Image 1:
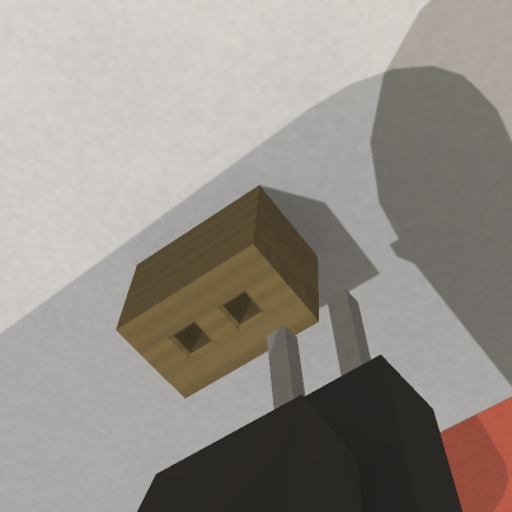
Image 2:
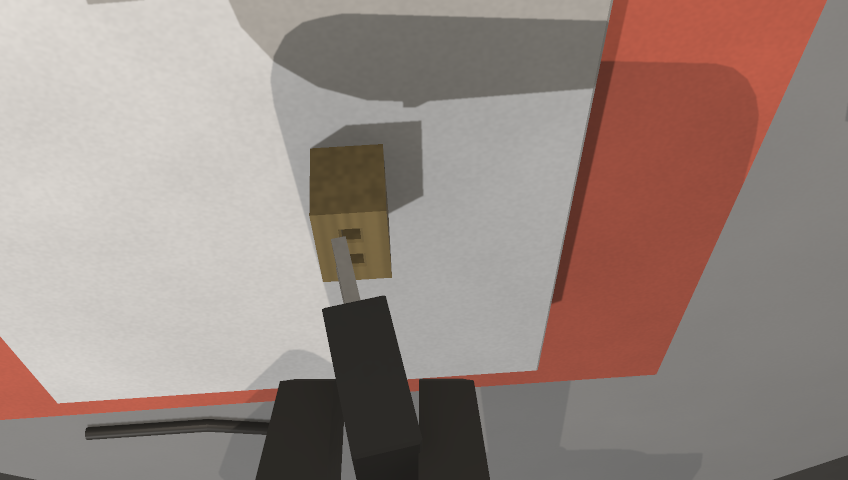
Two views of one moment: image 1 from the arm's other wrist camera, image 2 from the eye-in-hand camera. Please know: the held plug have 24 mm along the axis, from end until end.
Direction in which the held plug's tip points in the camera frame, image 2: [-0.24, -0.78, 0.58]
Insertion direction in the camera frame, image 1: [0.00, -0.53, 0.85]
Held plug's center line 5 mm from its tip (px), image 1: (320, 371)
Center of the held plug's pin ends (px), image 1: (311, 319)
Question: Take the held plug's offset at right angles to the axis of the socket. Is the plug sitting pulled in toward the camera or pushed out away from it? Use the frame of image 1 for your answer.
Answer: Pulled in toward the camera, 7 mm.
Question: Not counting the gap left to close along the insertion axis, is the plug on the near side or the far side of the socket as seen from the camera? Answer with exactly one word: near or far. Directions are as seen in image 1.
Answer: near
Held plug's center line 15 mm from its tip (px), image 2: (369, 381)
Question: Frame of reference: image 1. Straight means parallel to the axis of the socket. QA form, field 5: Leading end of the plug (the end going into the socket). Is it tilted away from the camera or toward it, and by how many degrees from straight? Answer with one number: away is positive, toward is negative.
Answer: -7°
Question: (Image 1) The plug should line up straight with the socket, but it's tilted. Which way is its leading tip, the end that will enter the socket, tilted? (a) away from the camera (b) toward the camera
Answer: b
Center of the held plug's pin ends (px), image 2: (341, 256)
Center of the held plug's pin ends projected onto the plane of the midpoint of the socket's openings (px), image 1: (311, 261)
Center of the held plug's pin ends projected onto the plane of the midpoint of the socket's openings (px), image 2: (340, 198)
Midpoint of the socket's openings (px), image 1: (217, 325)
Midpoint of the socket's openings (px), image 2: (352, 248)
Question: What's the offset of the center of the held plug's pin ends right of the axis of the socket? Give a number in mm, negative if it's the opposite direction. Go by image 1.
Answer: 7
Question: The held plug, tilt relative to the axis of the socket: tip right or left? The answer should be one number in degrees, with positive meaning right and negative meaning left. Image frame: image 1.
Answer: -7
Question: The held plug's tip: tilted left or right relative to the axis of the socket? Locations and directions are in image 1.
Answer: Left
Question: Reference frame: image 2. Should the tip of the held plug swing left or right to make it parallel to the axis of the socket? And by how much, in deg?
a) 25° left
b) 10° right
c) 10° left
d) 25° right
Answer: b
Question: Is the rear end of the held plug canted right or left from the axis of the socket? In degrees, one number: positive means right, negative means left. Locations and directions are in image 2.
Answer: 10
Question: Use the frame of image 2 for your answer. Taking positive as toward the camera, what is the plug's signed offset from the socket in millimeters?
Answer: +10 mm
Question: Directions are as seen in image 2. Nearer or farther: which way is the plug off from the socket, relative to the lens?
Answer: Nearer
